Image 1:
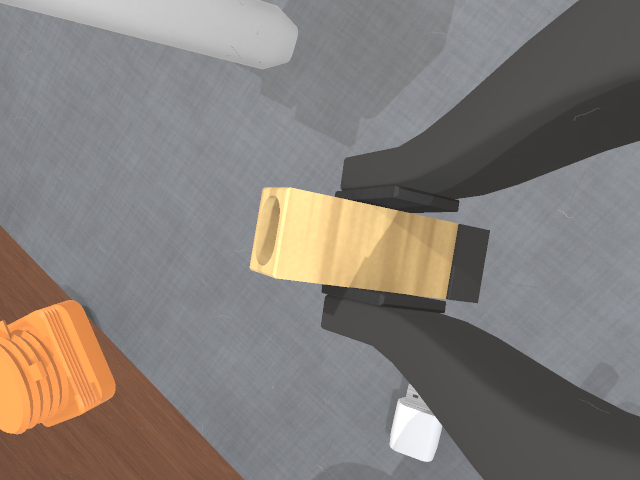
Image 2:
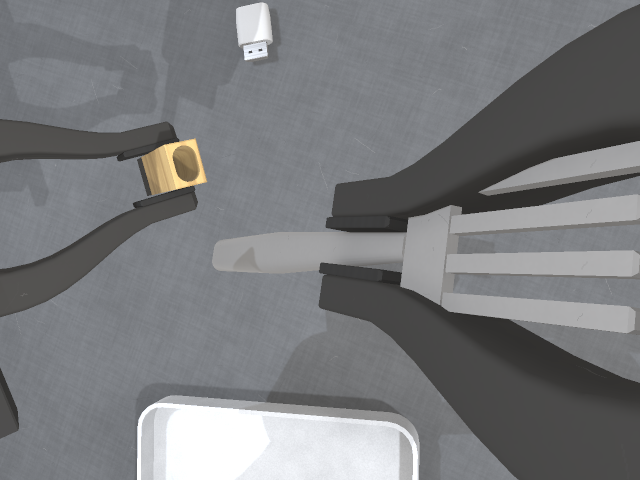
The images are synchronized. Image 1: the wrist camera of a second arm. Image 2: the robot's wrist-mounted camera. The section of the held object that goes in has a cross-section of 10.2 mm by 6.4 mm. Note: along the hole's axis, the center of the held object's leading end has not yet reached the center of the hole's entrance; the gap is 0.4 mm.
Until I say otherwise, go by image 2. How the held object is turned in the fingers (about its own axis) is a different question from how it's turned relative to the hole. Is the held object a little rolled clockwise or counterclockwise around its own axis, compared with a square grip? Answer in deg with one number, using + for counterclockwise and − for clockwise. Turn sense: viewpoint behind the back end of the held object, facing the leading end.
-1
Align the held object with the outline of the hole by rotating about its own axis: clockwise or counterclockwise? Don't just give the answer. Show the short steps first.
Across its leading end, its midline runs from (217, 264) to (220, 246)
Matched to the hole, that would run from (221, 264) to (216, 246)
So it's rolled about 26° clockwise
Answer: counterclockwise
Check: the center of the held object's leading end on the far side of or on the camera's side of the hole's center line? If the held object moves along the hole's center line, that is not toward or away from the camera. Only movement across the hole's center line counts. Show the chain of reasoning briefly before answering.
Image 2: leading end at (219, 255), hole at (186, 163)
Image 1: leading end at (290, 44), hole at (267, 230)
Let g be the gap along the axis, d the offset away from image 2's camera, and s the offset downward in image 2
s ≈ 30.7 mm
In image 2 it looks -1.4 mm out along the axis: 0.29 g + 0.92 d - 0.28 s = -1.4
In image 1 it looks 1.4 mm out along the axis: 0.92 g + 0.4 d - 0.07 s = 1.4
Solving: g = 0.5 mm, d = 7.7 mm
Answer: far side
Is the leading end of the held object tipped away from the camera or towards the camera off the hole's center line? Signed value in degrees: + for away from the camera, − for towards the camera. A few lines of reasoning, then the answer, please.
Leading end at (219, 255)
50 mm back along its center line: (274, 253)
If it were straight, that would be at (283, 264)
The difference has a component of 8.0 px towards the camera
At about 3.64 px/mm, that's 8.0 / 3.64 = 2.2 mm
Its back end leans asin(2.2 / 50) = 3° that way, so its leading end points away from the camera
Answer: 3
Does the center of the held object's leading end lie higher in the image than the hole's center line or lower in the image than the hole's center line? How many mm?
lower, 30.7 mm
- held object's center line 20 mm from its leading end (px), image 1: (172, 10)
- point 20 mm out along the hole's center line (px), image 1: (144, 209)
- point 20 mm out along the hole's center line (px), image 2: (205, 156)
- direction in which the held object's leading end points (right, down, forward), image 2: [-0.43, 0.03, 0.90]
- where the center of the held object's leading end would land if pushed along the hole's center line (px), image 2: (218, 255)
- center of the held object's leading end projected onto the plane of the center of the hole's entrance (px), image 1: (292, 44)
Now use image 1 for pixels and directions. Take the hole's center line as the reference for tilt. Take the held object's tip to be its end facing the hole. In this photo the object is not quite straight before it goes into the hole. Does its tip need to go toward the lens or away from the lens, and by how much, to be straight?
Toward the lens, 3°
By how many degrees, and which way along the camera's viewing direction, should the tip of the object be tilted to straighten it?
3° toward the camera
